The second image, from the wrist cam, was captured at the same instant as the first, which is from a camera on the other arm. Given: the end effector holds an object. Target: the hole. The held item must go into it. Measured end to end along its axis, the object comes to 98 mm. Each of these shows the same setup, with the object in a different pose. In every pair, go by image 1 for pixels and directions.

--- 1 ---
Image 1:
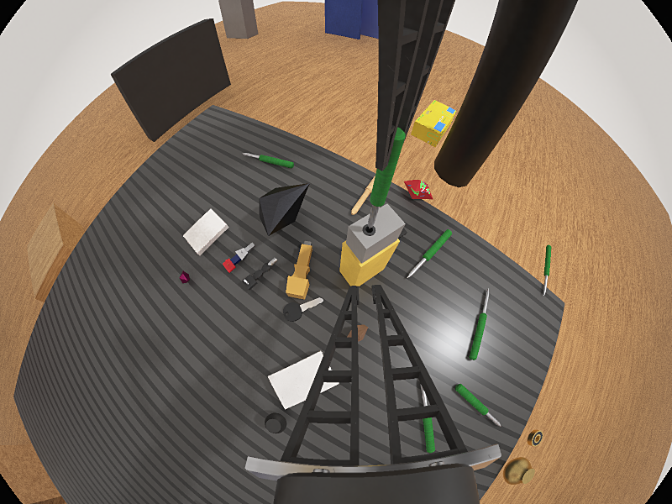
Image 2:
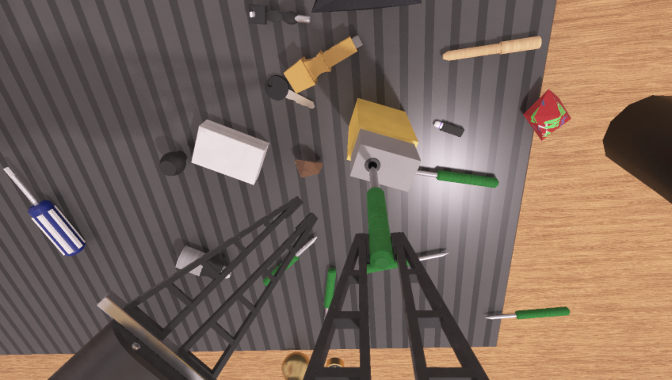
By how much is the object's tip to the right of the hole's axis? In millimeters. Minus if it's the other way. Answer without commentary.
0.0
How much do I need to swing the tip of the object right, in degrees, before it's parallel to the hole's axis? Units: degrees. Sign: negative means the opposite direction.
0
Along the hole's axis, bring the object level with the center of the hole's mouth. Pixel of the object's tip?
(369, 229)
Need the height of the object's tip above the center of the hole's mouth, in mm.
1.6

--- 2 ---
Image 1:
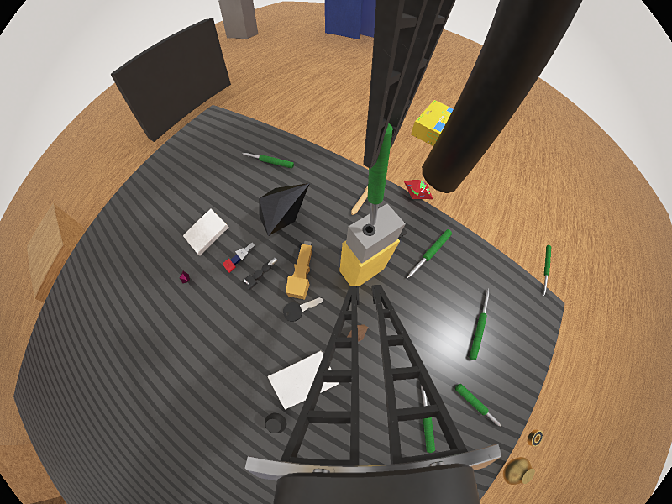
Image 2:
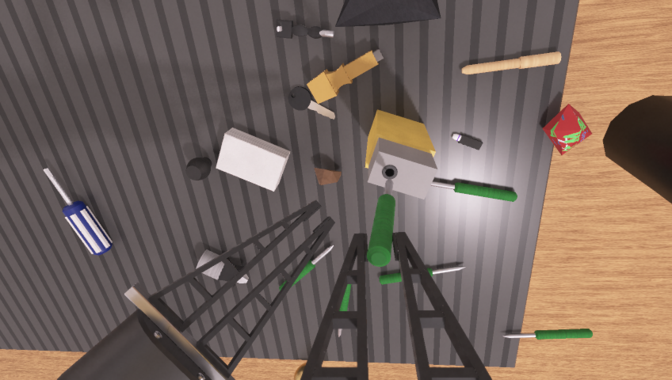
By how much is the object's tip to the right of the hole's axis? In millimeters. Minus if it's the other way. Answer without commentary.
+1.6
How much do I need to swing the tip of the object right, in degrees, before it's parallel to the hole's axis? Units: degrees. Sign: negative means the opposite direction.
-5
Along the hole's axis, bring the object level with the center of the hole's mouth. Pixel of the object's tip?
(370, 230)
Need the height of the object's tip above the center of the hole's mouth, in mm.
7.2
